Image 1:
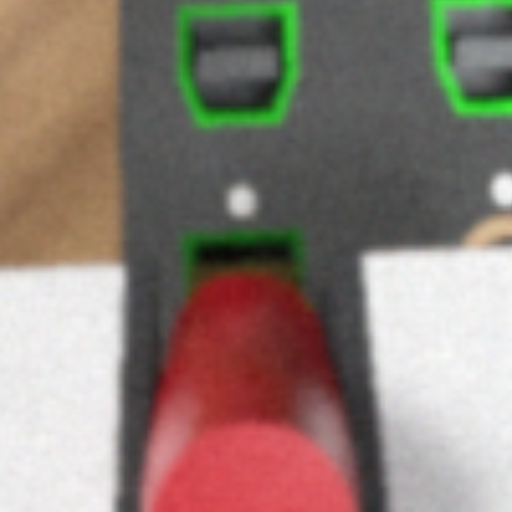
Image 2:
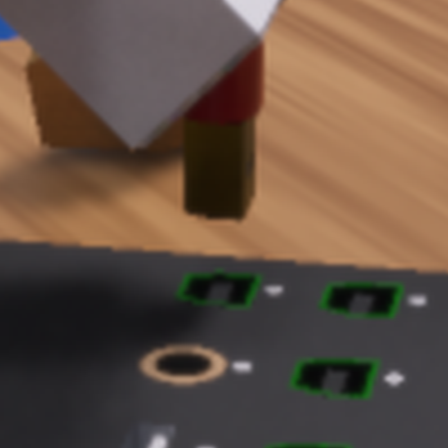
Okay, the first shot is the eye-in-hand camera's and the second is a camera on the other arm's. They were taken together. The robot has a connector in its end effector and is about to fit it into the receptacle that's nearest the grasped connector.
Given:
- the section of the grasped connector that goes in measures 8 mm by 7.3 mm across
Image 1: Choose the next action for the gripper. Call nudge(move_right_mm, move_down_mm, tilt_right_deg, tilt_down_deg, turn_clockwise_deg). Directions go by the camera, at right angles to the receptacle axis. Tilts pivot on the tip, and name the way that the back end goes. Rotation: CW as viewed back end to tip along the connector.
nudge(0.0, 0.0, 0, 0, 0)
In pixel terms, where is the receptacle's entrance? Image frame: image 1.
(244,294)
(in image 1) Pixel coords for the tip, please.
(245,320)
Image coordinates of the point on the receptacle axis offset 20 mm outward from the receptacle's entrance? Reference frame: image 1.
(246,348)
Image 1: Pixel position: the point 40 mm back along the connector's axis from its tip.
(250,475)
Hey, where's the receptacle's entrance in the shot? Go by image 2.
(218,288)
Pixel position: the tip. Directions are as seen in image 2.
(218,206)
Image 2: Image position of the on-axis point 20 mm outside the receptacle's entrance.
(219,128)
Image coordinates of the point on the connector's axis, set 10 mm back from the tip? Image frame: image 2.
(219,125)
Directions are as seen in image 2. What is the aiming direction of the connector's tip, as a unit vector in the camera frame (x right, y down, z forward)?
[0.01, 0.91, 0.42]
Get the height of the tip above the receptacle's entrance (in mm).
10 mm
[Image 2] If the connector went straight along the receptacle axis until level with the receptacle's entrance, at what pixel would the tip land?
(218,288)
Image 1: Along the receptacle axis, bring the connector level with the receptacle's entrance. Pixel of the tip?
(245,294)
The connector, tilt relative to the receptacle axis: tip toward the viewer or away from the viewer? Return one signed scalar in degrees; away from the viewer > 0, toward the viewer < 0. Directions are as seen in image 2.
0
